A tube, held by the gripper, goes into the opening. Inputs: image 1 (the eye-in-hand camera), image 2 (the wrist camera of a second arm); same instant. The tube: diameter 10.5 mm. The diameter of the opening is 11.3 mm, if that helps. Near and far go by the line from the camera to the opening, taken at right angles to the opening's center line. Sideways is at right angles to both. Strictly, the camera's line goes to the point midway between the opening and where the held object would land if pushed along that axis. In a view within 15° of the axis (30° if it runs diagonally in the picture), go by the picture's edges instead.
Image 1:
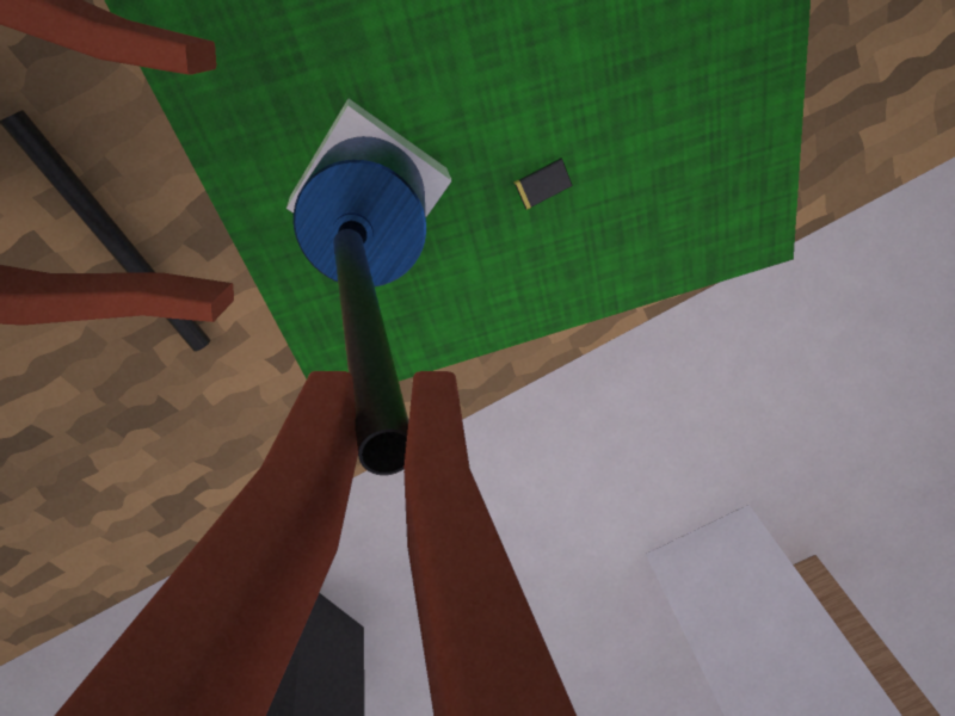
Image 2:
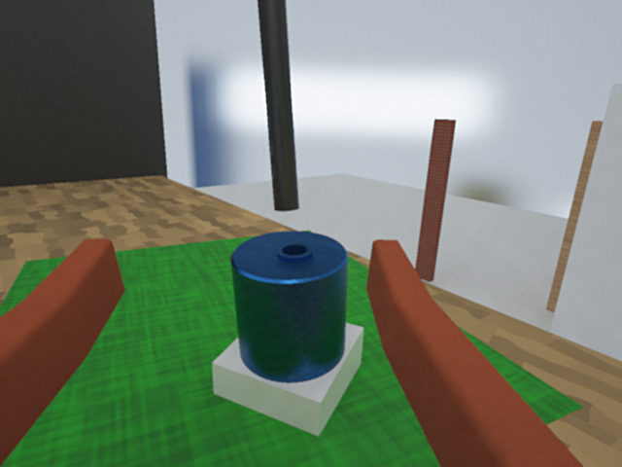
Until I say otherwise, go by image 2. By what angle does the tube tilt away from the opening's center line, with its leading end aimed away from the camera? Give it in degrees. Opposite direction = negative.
-9
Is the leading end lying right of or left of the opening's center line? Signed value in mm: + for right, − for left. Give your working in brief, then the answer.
Leading end at [286, 209], opening at [294, 249]
Gap along the axis ≈ 18.7 mm
Pushed straight in, it lands at [288, 250]
Its miss has a component of 6.6 px left
Scale that way ≈ 2.31 px/mm
Offset = 6.6 / 2.31 = 2.9 mm
Final answer: -2.9
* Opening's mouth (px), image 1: [352, 234]
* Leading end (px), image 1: [348, 243]
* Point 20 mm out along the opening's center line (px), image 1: [347, 252]
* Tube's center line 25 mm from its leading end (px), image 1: [352, 266]
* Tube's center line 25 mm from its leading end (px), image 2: [282, 147]
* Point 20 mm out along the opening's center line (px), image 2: [293, 205]
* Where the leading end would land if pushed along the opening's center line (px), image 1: [353, 227]
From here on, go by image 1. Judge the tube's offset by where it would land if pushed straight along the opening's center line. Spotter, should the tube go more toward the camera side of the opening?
No
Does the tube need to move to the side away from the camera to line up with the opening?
Yes
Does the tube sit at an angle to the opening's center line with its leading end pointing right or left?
Left
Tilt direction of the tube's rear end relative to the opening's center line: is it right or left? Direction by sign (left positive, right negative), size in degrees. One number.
-8
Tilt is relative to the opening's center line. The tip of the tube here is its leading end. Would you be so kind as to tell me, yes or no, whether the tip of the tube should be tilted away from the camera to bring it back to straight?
No
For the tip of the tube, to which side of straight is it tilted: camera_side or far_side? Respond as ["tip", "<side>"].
["tip", "far_side"]
